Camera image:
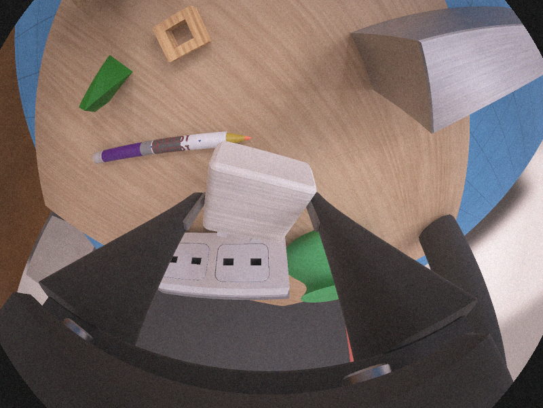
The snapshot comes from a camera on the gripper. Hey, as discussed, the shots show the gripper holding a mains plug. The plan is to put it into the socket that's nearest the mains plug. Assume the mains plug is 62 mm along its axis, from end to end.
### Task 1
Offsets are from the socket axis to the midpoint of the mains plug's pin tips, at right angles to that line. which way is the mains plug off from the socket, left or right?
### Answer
right

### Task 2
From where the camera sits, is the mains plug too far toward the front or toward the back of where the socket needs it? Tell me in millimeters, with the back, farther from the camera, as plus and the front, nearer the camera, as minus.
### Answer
+2 mm

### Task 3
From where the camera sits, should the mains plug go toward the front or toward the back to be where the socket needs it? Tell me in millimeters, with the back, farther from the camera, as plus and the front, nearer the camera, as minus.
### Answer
-2 mm

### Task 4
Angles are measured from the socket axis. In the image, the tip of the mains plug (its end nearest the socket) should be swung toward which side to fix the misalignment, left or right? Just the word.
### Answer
right

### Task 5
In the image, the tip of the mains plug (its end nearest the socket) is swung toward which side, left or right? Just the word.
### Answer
left

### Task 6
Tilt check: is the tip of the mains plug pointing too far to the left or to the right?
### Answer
left
